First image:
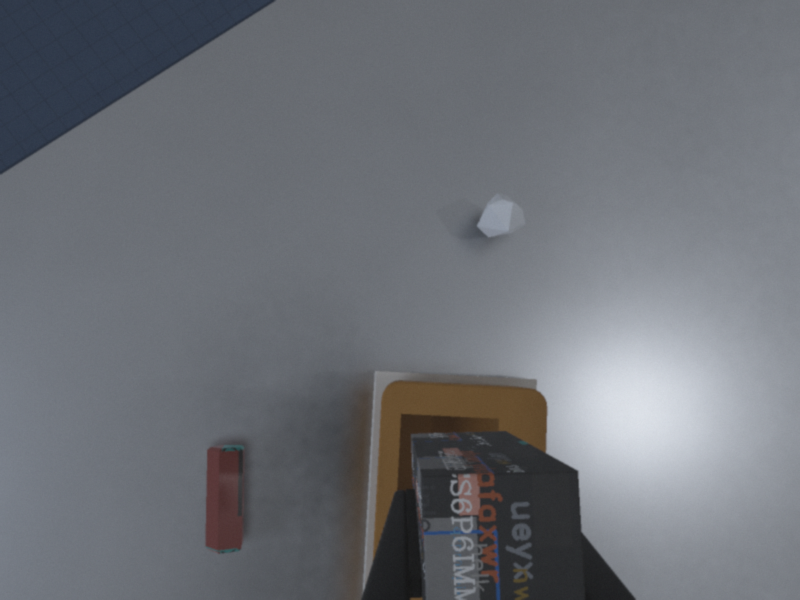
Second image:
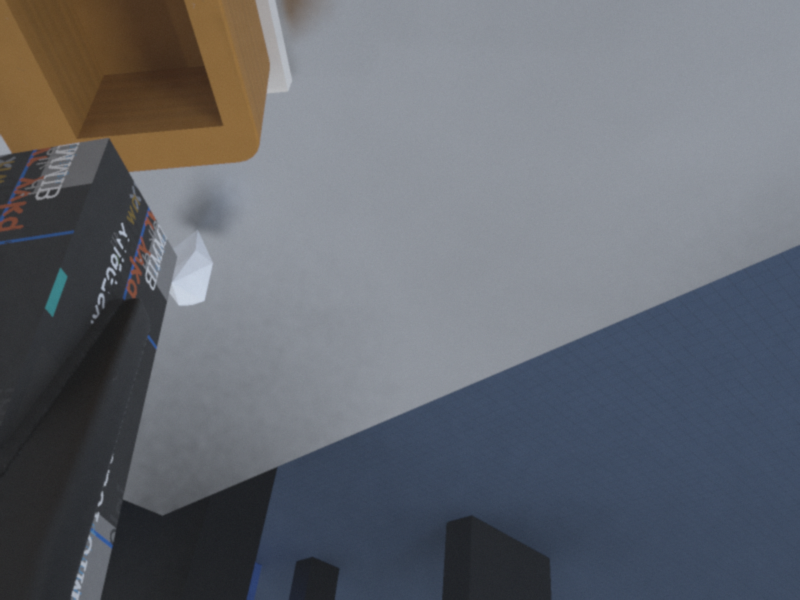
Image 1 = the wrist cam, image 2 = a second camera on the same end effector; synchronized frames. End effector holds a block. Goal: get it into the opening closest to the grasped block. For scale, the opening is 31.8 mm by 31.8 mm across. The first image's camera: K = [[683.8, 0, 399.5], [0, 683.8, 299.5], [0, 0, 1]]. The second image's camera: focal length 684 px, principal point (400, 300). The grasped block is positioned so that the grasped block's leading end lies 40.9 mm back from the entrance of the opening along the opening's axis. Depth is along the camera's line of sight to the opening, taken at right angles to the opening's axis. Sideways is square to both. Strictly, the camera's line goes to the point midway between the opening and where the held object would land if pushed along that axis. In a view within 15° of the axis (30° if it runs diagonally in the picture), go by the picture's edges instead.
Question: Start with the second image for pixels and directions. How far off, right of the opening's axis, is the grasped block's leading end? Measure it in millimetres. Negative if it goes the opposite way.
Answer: 1.2
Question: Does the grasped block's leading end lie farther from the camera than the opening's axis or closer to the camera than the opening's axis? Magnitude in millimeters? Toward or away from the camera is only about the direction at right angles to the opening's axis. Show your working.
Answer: Leading end at (71, 212), opening at (122, 65)
Gap along the axis ≈ 40.9 mm
Pushed straight in, it lands at (125, 73)
Its miss has a component of 6.4 px farther from the camera
Scale that way ≈ 4.21 px/mm
Offset = 6.4 / 4.21 = 1.5 mm
Final answer: Farther, 1.5 mm
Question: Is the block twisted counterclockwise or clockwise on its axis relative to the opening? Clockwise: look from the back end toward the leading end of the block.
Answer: Counterclockwise
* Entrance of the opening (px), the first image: (447, 466)
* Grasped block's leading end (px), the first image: (460, 480)
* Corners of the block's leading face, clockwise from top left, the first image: (411, 433), (505, 430), (510, 528), (414, 531)
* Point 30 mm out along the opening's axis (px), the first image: (456, 481)
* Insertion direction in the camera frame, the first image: [-0.01, 0.10, 0.99]
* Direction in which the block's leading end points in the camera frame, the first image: [-0.01, 0.10, 0.99]
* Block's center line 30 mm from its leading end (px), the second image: (11, 366)
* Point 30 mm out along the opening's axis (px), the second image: (83, 160)
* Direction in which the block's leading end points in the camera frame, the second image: [-0.05, -0.76, 0.65]
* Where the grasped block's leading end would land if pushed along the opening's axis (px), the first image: (448, 460)
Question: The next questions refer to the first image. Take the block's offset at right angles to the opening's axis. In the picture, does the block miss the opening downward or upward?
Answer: It misses upward in the picture.
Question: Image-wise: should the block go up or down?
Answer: Down
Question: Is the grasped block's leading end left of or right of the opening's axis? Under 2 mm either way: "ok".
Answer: ok
